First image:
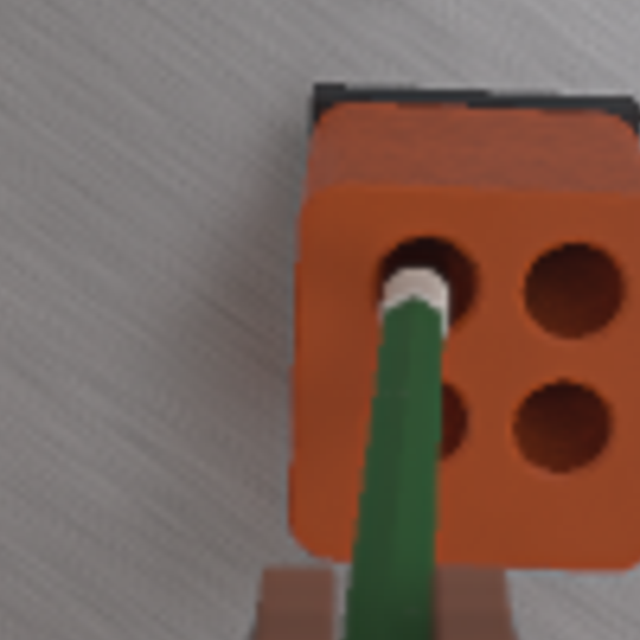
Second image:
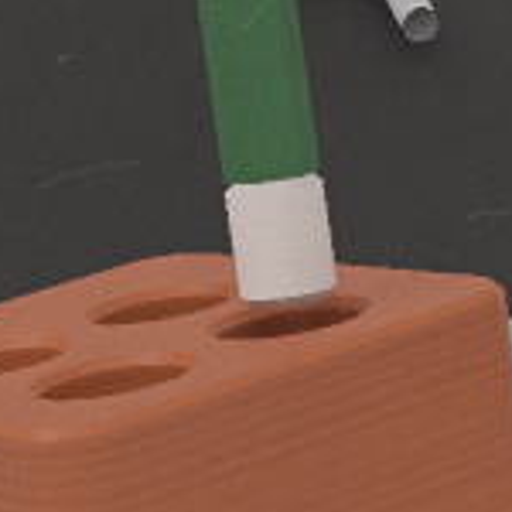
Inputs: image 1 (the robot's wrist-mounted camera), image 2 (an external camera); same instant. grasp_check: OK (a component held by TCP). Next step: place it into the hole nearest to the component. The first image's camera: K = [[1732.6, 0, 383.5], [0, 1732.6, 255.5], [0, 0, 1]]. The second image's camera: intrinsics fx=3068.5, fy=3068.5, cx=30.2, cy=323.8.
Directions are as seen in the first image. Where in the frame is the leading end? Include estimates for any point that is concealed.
[416, 296]

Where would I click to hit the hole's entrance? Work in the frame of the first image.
[426, 287]

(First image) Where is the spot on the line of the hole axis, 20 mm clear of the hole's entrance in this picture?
[429, 339]

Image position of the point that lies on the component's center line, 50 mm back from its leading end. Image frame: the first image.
[402, 457]

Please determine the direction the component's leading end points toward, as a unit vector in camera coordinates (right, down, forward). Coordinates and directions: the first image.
[0.05, -0.32, 0.95]

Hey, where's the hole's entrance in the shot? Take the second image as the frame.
[287, 317]

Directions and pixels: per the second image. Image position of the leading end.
[290, 300]

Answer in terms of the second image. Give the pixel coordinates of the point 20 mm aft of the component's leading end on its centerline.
[258, 83]

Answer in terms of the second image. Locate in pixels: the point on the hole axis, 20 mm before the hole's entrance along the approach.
[251, 101]

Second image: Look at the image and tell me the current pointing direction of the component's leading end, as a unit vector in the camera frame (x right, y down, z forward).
[0.15, 0.98, 0.16]

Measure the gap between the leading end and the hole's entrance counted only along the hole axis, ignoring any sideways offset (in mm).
1 mm

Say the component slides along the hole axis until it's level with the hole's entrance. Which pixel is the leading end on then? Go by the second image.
[292, 313]

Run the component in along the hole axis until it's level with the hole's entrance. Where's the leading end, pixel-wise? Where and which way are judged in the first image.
[416, 293]

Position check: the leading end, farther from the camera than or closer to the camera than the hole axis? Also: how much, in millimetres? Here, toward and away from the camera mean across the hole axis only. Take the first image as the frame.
Farther, 1 mm

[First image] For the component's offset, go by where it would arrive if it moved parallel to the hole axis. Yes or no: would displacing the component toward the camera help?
Yes

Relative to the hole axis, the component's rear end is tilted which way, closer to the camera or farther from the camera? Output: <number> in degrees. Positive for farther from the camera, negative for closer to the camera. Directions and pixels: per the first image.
1

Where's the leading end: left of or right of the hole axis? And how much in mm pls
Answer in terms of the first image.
Left, 1 mm
